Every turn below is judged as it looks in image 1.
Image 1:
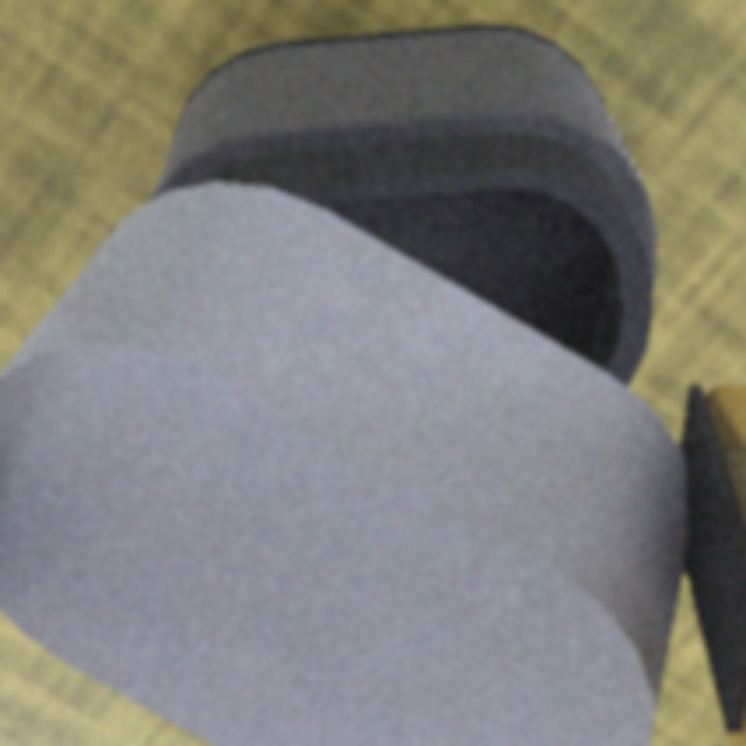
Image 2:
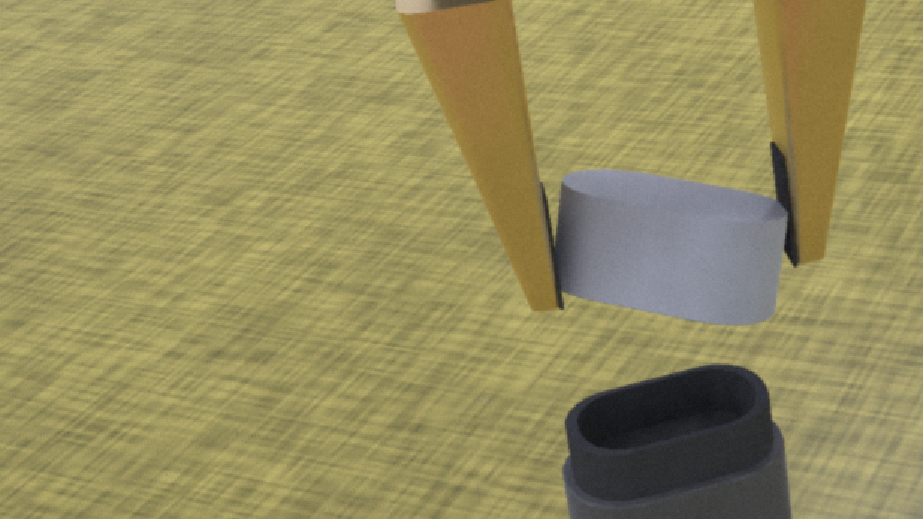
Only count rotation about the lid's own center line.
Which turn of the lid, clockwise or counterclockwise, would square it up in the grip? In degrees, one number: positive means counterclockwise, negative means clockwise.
24
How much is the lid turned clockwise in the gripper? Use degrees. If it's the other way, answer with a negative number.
24
